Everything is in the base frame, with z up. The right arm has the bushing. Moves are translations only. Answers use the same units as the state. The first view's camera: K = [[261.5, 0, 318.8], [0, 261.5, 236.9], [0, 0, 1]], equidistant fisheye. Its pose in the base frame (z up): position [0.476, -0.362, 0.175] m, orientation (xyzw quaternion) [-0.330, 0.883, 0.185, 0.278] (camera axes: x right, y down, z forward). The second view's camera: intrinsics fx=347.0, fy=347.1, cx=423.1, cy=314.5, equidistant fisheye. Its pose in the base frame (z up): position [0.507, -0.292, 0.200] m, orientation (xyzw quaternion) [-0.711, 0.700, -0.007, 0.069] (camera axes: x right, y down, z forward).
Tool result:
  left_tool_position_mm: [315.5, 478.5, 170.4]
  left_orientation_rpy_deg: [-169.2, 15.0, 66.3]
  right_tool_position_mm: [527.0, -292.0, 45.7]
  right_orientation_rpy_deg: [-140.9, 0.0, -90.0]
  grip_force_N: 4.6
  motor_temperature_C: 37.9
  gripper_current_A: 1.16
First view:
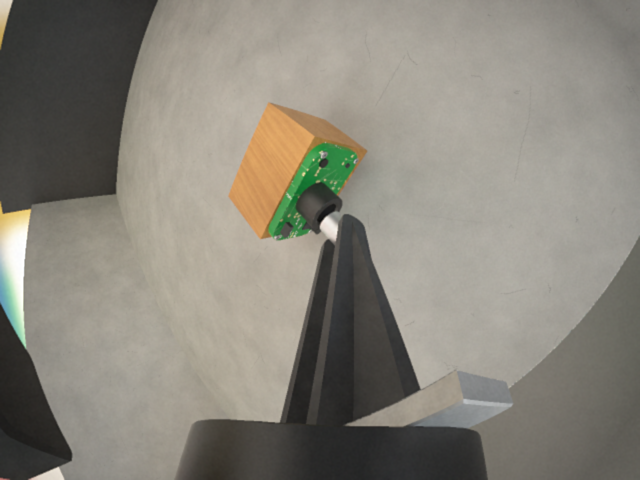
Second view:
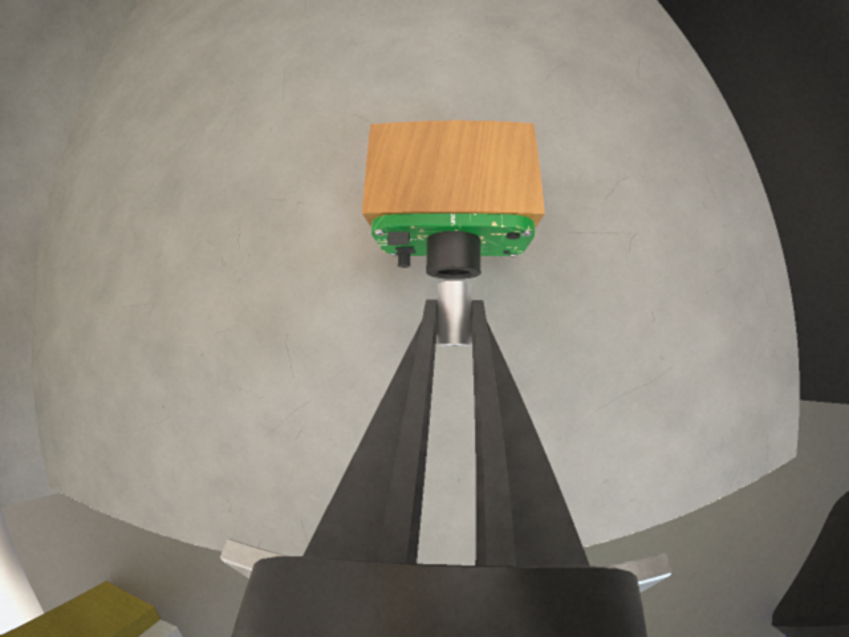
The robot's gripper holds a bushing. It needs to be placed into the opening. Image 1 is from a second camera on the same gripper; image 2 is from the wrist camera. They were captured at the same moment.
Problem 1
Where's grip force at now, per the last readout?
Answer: 4.6 N
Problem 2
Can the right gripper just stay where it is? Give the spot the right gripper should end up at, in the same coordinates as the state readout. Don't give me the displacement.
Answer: [527.0, -292.0, 45.7]
